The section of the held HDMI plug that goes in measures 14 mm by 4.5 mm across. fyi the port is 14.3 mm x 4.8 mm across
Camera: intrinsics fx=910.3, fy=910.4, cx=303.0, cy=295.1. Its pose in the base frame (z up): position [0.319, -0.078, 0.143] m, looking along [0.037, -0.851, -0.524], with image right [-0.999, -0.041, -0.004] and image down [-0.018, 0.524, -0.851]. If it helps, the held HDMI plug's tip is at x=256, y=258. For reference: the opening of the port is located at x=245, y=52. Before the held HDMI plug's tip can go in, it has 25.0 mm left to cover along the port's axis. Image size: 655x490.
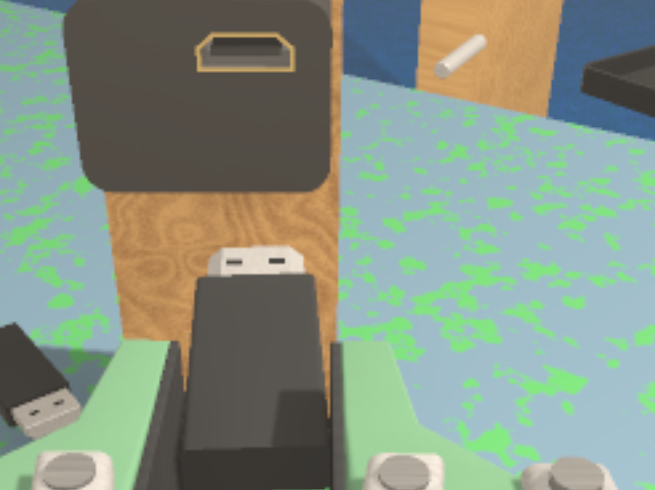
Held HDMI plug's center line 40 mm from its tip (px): x=256, y=452
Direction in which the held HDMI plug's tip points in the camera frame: [-0.04, -0.58, 0.81]
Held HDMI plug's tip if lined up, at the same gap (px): x=232, y=107
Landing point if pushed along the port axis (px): x=264, y=187

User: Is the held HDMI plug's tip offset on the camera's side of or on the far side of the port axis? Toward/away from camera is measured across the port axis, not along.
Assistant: Far side

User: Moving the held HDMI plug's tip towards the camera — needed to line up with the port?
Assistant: Yes

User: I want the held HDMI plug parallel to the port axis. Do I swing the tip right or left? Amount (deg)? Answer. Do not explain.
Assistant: Right, 4.1 degrees

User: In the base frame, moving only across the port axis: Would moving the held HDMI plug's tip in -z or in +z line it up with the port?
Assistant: +z

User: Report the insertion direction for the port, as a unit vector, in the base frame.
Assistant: [0.03, -1.00, 0.00]

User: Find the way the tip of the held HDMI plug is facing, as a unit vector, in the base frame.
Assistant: [0.08, -0.99, 0.07]

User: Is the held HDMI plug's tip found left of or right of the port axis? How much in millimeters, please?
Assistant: Right, 7 mm

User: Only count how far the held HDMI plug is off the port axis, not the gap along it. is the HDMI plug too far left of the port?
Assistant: no

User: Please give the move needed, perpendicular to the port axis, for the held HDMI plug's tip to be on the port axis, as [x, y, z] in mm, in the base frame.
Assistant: [2.5, 0.1, 23.4]

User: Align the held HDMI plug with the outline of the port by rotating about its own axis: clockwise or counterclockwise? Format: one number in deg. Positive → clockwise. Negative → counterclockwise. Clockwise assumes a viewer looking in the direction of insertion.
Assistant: 0.0

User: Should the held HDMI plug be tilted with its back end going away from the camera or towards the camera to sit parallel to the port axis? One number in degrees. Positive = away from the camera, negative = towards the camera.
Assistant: -3.1

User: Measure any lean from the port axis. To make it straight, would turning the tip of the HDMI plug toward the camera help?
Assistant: No
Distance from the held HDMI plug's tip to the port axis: 24 mm
